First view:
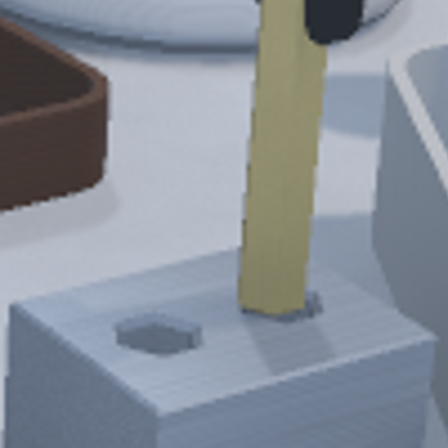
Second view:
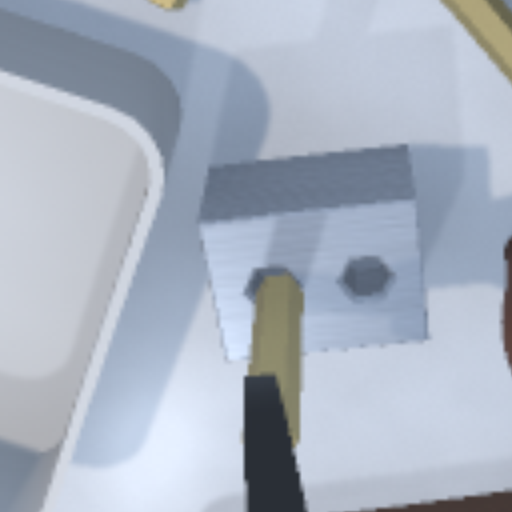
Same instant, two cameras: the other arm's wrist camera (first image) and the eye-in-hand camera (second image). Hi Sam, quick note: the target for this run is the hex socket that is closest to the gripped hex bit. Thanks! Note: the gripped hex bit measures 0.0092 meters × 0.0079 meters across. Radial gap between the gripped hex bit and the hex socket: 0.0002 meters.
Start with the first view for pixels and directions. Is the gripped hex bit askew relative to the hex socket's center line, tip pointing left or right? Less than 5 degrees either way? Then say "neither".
neither

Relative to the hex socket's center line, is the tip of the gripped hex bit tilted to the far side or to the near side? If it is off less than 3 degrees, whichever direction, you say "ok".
ok
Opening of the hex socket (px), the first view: (280, 302)
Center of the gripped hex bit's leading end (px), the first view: (270, 302)
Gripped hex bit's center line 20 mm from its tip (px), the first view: (283, 152)
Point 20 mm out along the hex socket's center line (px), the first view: (293, 152)
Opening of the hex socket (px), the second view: (273, 289)
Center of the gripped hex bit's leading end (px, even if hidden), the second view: (279, 291)
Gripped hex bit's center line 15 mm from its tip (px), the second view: (277, 335)
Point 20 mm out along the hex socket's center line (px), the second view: (268, 349)
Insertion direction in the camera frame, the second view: [0.01, -0.53, 0.85]
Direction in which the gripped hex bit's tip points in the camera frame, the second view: [0.01, -0.53, 0.85]
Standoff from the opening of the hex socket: 0 mm
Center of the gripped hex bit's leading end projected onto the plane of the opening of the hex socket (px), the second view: (279, 291)
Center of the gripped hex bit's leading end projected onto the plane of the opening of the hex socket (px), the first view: (270, 303)
